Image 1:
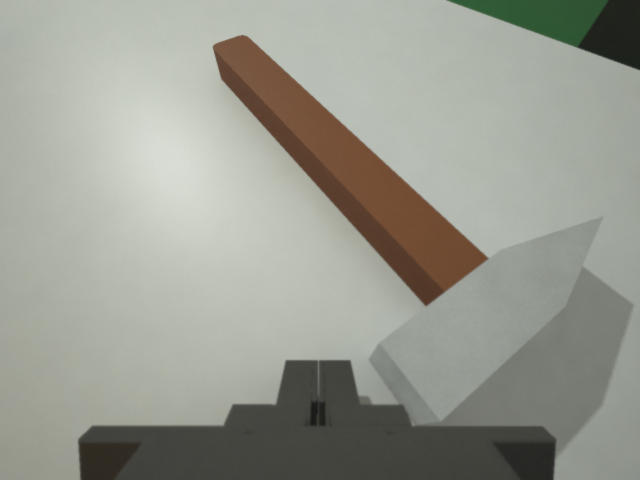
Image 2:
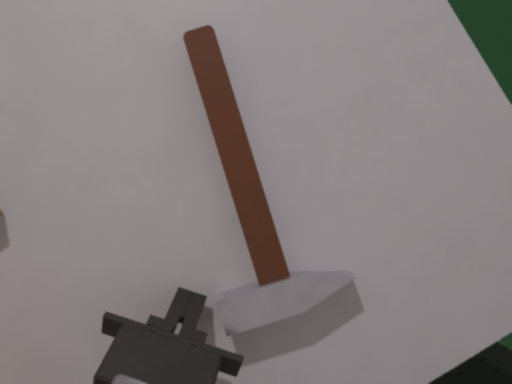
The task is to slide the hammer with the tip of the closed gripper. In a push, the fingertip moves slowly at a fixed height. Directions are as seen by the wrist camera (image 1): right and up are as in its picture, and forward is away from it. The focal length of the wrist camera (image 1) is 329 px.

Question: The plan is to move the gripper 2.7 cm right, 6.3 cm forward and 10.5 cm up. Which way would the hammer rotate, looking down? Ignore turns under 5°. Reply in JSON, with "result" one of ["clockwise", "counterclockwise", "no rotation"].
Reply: {"result": "clockwise"}

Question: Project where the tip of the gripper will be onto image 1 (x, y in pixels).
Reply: (363, 155)

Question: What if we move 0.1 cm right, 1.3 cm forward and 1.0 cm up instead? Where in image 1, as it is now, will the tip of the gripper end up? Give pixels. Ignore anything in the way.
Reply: (320, 337)

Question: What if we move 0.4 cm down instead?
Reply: (318, 380)

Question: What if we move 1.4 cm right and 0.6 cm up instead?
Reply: (351, 355)

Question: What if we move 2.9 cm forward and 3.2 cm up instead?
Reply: (318, 283)
